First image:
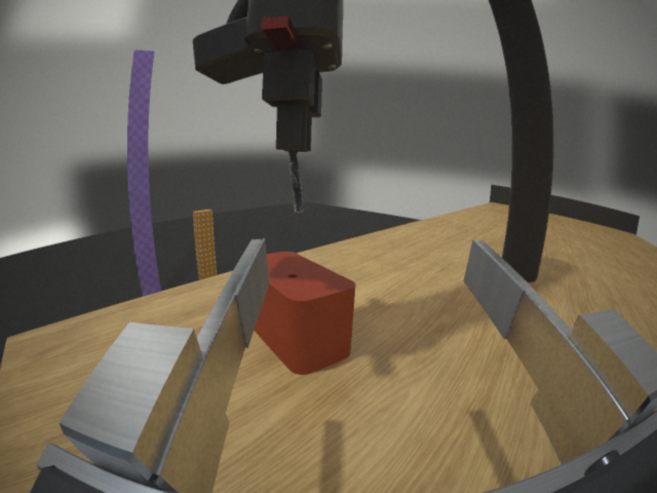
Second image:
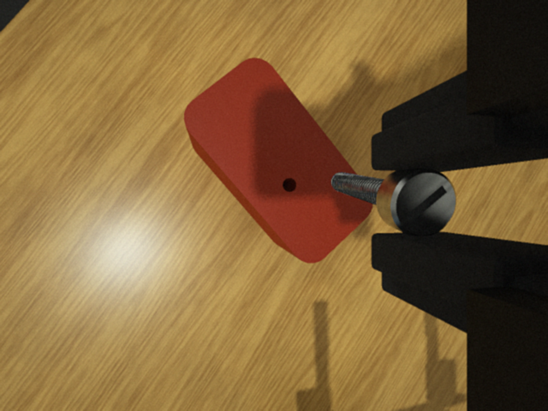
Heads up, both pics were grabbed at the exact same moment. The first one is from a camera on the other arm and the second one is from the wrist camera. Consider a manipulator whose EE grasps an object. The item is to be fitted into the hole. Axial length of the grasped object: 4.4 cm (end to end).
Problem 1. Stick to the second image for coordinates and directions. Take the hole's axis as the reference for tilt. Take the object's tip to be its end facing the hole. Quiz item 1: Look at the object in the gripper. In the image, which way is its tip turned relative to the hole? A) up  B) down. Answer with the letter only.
A
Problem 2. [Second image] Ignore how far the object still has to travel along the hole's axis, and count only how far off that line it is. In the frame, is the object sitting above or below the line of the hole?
Below
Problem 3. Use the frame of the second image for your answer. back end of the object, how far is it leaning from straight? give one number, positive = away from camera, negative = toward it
-7.5°
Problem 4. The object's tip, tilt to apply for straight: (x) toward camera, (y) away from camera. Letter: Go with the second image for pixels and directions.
x
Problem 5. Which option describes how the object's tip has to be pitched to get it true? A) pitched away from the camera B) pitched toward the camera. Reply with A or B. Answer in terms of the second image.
B
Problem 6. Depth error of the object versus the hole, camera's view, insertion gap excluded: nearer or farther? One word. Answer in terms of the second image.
farther
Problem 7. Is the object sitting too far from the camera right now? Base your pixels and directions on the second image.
Yes
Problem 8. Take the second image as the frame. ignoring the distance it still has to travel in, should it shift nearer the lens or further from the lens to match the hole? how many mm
nearer the lens, 4 mm
